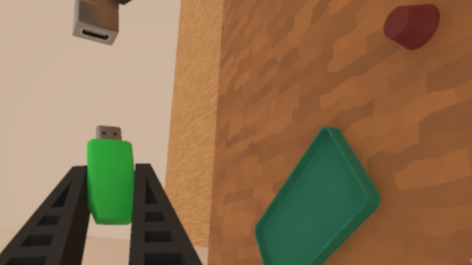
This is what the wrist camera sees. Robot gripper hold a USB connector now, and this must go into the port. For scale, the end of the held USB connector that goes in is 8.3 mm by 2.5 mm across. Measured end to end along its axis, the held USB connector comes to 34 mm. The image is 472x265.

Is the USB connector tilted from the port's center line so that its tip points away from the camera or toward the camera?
away
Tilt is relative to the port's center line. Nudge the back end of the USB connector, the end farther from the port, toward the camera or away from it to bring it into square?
Away from it
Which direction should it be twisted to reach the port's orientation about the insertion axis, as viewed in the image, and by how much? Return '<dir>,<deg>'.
clockwise,8
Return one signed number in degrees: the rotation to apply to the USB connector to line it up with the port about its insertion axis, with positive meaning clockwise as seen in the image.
8
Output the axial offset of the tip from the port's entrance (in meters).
0.0237 m
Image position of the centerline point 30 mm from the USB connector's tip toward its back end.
x=113, y=209
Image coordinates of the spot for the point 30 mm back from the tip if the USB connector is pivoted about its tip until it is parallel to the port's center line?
x=106, y=217
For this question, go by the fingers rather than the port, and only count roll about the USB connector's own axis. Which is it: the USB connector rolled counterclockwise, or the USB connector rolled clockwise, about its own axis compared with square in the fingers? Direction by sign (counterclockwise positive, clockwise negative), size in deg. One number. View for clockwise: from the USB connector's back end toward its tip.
-17
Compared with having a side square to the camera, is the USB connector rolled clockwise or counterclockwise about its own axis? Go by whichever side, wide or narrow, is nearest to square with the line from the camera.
clockwise
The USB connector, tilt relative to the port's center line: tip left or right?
left
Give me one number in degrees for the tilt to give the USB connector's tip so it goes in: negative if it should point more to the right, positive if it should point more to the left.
-3°
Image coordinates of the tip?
x=108, y=127
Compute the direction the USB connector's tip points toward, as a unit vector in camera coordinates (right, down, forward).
[-0.10, -0.83, 0.55]
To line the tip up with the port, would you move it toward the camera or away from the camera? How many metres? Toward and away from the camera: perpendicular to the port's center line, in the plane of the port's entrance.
toward, 0.0168 m
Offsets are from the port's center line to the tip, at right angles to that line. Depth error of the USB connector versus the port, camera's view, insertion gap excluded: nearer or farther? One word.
farther
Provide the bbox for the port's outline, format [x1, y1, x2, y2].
[81, 28, 108, 39]
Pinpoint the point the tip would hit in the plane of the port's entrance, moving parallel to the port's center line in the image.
x=109, y=68
